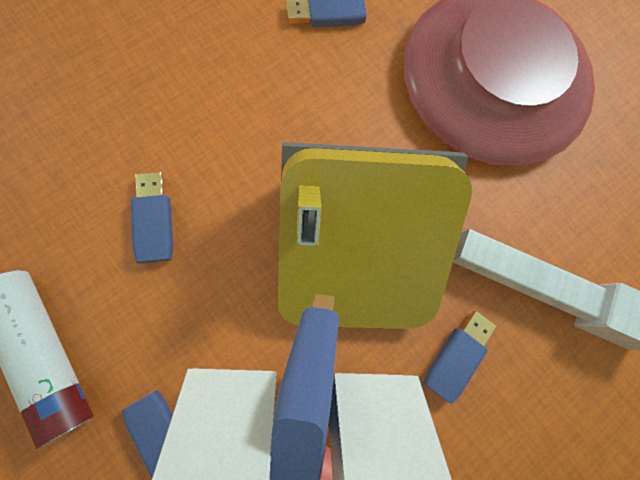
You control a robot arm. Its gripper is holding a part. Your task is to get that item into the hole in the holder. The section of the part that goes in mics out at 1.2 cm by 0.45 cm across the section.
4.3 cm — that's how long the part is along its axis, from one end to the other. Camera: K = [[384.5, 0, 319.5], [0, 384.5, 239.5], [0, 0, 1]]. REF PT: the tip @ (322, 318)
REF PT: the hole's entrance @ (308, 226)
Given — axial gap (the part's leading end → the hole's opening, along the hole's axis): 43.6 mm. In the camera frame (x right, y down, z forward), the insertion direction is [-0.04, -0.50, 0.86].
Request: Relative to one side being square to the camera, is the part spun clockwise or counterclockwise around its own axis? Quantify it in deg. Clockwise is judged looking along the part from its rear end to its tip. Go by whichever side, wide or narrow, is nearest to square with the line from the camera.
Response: counterclockwise, 4 degrees
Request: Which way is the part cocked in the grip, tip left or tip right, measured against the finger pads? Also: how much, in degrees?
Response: right, 9 degrees
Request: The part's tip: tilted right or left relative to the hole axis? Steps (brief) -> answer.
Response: Tip at (322, 318)
30 mm back along its center line: (306, 403)
If it were straight, that would be at (330, 437)
The difference has a component of 22.3 px left
At about 6.05 px/mm, that's 22.3 / 6.05 = 3.7 mm
Its rear end leans asin(3.7 / 30) = 7° that way, so its tip points right
Answer: right
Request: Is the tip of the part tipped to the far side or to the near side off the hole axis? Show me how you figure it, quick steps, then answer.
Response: Tip at (322, 318)
30 mm back along its center line: (306, 403)
If it were straight, that would be at (330, 437)
The difference has a component of 29.2 px to the near side
At about 3.8 px/mm, that's 29.2 / 3.8 = 7.7 mm
Its rear end leans asin(7.7 / 30) = 15° that way, so its tip points to the far side
Answer: far side
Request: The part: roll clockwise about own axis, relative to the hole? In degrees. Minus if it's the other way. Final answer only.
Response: 1
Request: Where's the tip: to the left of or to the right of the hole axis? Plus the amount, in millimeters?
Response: right, 2.4 mm
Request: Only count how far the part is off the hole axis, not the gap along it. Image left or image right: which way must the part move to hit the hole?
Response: Image left
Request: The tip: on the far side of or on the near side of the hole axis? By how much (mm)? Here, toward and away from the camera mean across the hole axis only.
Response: far side, 1.4 mm
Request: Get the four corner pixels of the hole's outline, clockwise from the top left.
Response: (302, 209), (317, 210), (314, 242), (300, 242)
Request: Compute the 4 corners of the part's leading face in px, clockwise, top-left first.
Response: (315, 293), (334, 296), (329, 341), (310, 339)
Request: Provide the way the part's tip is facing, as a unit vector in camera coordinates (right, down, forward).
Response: [0.09, -0.26, 0.96]
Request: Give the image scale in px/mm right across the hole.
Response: 3.0
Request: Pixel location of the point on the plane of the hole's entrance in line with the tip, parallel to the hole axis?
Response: (316, 229)
